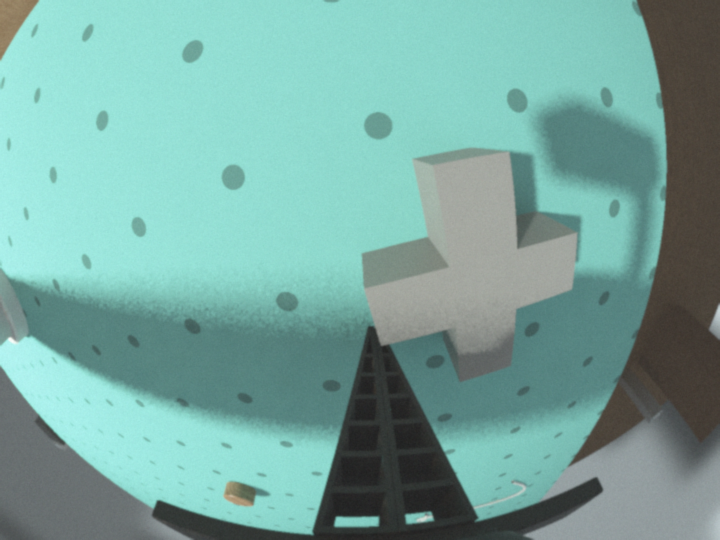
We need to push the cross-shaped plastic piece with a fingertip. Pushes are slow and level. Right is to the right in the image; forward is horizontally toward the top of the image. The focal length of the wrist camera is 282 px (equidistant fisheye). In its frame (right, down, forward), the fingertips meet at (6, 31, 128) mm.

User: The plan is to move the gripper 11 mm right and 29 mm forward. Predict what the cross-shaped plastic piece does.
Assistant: It slides, and turns clockwise by about 20° (seen from above).

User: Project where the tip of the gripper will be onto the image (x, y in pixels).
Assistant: (400, 282)

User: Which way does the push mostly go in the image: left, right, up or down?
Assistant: up

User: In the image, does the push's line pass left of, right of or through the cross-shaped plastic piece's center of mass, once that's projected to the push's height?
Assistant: Left of it

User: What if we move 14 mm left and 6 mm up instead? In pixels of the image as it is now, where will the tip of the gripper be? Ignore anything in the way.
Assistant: (343, 345)

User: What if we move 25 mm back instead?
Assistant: (372, 373)
